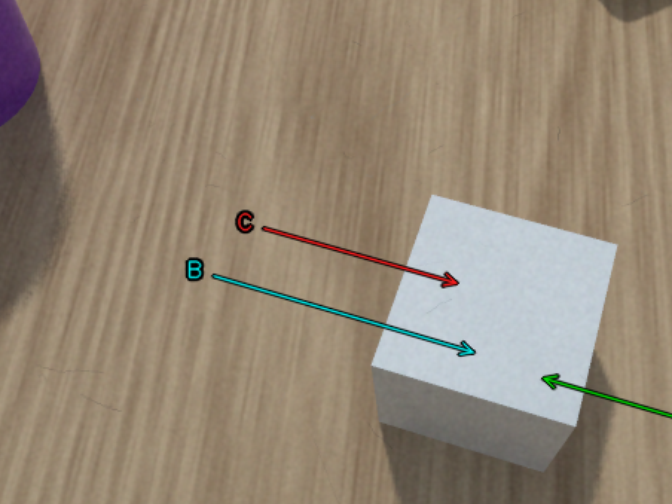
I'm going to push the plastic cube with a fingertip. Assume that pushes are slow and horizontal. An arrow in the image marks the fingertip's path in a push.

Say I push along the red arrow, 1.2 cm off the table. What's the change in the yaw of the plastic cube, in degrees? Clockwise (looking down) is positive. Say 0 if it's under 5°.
19
